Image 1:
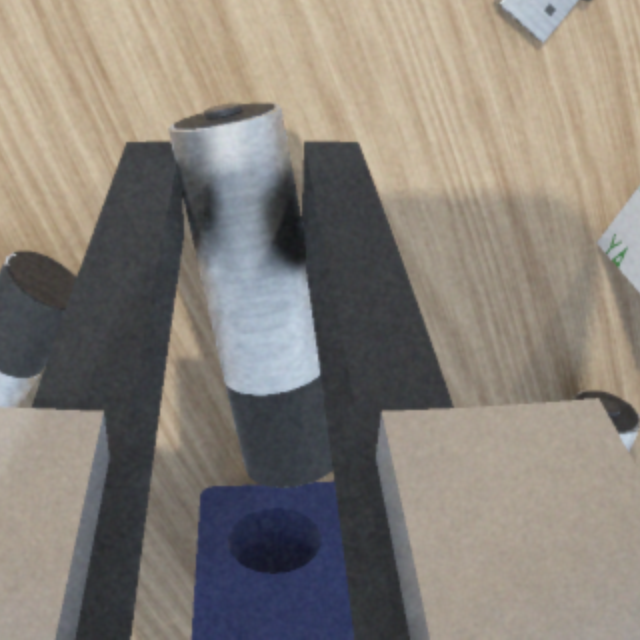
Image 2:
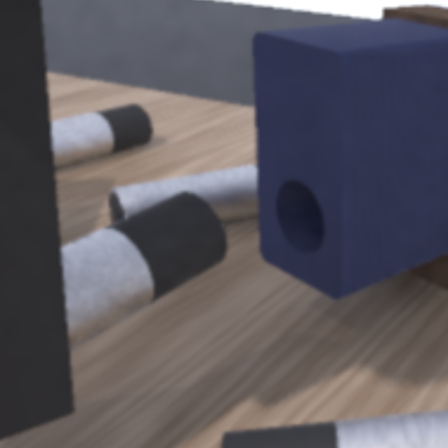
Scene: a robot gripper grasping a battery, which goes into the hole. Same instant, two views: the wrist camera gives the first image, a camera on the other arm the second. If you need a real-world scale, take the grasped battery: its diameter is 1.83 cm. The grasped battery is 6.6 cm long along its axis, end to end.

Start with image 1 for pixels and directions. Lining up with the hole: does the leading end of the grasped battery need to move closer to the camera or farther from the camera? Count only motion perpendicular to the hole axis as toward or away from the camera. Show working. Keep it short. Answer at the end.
Image 1: tip at (294, 460), hole at (274, 539)
Image 2: tip at (199, 227), hole at (299, 217)
Let g be the gap along the axis, d the offset away from image 1's camera, and s the offset to the right in image 1
s ≈ 4.1 mm
In image 1 it looks 14.8 mm out along the axis: 0.69 g + 0.72 d - 0.01 s = 14.8
In image 2 it looks -4.6 mm across the axis (down is positive): 0.87 d - 0.49 s = -4.6
Solving: g = 24.6 mm, d = -3.0 mm
Final answer: farther

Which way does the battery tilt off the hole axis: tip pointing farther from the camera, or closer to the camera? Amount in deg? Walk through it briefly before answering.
If it were straight, the battery would be seen about 49° from end-on
It's seen about 57° from end-on
Its back end leans 57 - 49 = 8° farther from the camera, so its tip points closer to the camera
Final answer: 8° closer

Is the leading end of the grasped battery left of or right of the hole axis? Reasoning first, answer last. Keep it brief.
Tip at (294, 460), hole at (274, 539)
Gap along the axis ≈ 24.4 mm
Pushed straight in, it lands at (295, 549)
Its miss has a component of 20.5 px right
Scale that way ≈ 4.93 px/mm
Offset = 20.5 / 4.93 = 4.2 mm
Final answer: right

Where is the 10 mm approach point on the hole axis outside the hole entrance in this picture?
(273, 505)

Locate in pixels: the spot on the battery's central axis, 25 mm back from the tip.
(270, 341)

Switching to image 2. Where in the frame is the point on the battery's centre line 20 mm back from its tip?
(122, 269)

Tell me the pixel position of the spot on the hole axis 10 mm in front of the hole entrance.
(265, 228)

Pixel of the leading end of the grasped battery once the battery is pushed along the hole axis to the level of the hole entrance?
(289, 201)

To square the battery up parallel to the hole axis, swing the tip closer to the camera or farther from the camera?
closer
